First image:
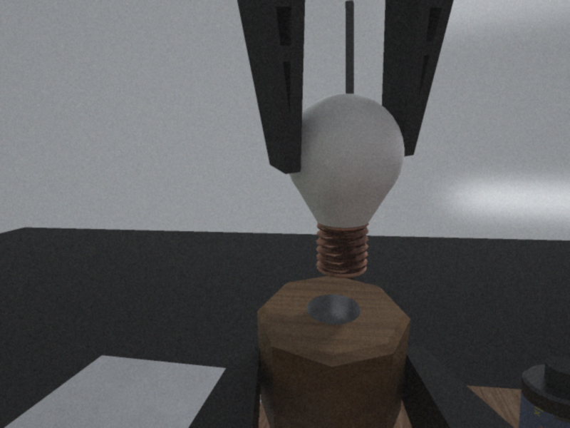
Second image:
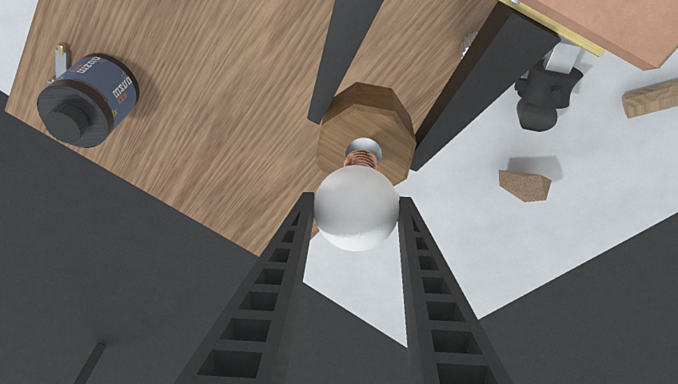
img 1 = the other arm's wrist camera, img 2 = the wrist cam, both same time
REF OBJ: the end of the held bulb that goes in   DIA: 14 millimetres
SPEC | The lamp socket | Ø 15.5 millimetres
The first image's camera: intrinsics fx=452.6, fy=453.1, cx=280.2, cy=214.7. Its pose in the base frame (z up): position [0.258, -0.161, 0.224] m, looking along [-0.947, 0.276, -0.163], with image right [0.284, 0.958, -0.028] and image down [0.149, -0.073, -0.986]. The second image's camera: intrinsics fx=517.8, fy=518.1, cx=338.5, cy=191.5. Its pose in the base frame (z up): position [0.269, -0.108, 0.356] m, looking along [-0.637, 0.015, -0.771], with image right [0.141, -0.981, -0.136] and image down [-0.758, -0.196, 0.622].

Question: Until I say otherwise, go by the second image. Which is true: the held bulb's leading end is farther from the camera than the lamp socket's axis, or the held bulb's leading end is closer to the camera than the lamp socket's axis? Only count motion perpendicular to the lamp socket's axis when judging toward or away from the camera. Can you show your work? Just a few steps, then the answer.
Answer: The second image: leading end at (361, 163), lamp socket at (363, 155)
The first image: leading end at (341, 268), lamp socket at (333, 308)
Let g be the gap along the axis, d the offset away from the second image's camera, and s the offset to the right in the second image
s ≈ -0.7 mm
In the second image it looks 3.4 mm out along the axis: 0.39 g + 0.92 d = 3.4
In the first image it looks 10.8 mm out along the axis: 0.84 g + 0.46 d - 0.3 s = 10.8
Solving: g = 13.8 mm, d = -2.1 mm
Answer: Closer
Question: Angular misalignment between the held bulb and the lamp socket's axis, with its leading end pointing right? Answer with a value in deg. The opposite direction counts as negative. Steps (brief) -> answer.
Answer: Leading end at (361, 163)
30 mm back along its center line: (356, 205)
If it were straight, that would be at (360, 198)
The difference has a component of 3.7 px left
At about 2.87 px/mm, that's 3.7 / 2.87 = 1.3 mm
Its back end leans asin(1.3 / 30) = 2° that way, so its leading end points right
Answer: 2
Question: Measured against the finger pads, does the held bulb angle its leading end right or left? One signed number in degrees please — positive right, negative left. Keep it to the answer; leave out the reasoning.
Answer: 2
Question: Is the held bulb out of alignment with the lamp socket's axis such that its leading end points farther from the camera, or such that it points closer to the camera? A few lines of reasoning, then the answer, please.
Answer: Leading end at (361, 163)
30 mm back along its center line: (356, 205)
If it were straight, that would be at (360, 198)
The difference has a component of 7.0 px farther from the camera
At about 2.52 px/mm, that's 7.0 / 2.52 = 2.8 mm
Its back end leans asin(2.8 / 30) = 5° that way, so its leading end points closer to the camera
Answer: Closer
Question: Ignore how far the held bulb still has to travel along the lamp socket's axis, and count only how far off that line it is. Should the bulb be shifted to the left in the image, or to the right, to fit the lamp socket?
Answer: It should be shifted to the right.
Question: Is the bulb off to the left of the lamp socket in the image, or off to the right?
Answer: It's off to the left.
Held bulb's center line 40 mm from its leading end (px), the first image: (344, 120)
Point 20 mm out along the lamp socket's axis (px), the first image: (335, 246)
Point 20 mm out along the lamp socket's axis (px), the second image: (363, 175)
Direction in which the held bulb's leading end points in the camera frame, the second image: [0.10, -0.54, 0.84]
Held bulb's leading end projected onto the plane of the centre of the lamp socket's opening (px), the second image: (362, 150)
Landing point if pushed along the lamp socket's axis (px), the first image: (339, 311)
